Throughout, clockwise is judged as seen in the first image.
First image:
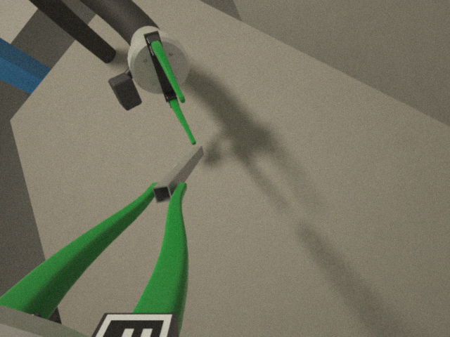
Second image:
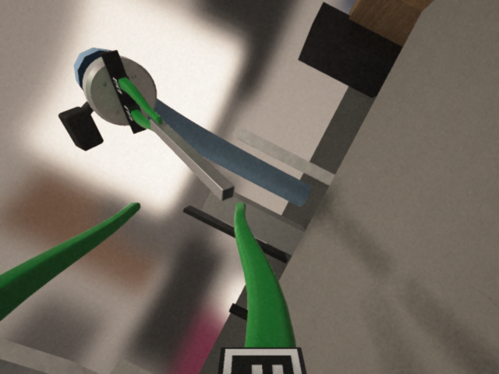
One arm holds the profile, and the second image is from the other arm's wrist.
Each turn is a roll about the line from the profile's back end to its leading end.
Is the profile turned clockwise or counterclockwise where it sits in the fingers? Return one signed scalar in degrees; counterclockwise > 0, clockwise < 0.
12
